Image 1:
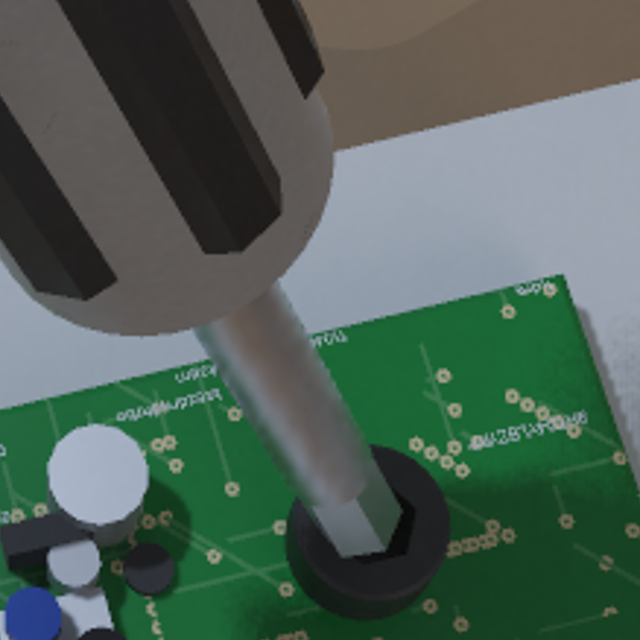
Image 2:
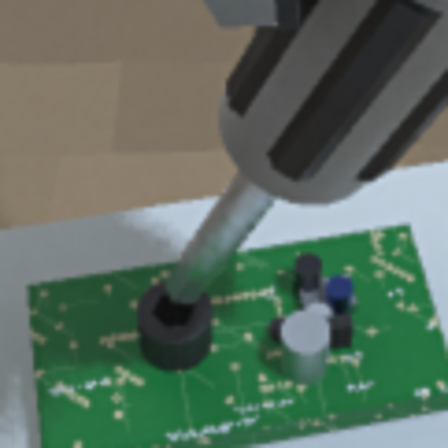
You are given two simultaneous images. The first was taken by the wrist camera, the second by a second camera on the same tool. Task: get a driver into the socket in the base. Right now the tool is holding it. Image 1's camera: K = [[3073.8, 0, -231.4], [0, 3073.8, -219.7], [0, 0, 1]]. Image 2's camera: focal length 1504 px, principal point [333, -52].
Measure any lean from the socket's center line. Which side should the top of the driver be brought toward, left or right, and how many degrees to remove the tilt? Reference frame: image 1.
Right, 17°
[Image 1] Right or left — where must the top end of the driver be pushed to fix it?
It must be pushed to the right.
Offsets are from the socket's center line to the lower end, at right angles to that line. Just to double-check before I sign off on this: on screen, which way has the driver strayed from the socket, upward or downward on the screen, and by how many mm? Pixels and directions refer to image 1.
Downward, 0.9 mm
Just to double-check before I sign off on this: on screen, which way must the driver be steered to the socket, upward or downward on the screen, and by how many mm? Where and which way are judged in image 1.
Upward, 0.9 mm
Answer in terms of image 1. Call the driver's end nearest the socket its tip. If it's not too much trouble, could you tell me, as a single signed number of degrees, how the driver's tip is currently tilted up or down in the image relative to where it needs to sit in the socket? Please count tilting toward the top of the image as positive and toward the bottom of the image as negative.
-11°
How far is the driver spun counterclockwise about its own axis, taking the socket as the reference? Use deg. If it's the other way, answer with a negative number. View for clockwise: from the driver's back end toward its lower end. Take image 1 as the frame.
-9
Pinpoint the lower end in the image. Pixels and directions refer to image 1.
[360, 519]
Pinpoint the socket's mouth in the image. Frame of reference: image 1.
[372, 520]
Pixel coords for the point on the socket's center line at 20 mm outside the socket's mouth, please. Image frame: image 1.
[405, 458]
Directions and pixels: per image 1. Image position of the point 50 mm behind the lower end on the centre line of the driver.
[172, 196]
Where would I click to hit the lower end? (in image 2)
[183, 286]
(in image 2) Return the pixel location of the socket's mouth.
[174, 309]
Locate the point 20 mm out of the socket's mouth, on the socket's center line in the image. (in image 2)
[169, 230]
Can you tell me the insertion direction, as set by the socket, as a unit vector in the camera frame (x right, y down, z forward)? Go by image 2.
[-0.04, 0.71, 0.70]
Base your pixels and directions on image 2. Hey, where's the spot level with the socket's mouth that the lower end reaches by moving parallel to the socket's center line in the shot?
[184, 304]
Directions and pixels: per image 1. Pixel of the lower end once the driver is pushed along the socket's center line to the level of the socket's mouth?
[352, 533]
